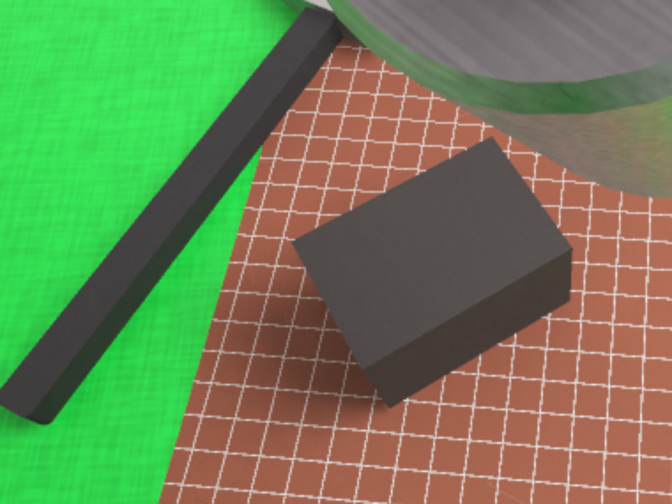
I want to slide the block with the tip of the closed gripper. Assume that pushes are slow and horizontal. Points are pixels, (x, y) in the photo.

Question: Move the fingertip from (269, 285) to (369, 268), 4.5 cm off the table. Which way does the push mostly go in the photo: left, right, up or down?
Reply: right

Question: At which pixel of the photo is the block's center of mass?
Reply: (440, 273)

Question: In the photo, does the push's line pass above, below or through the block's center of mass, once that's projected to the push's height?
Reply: Through it

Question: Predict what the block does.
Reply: It slides along with almost no turn.
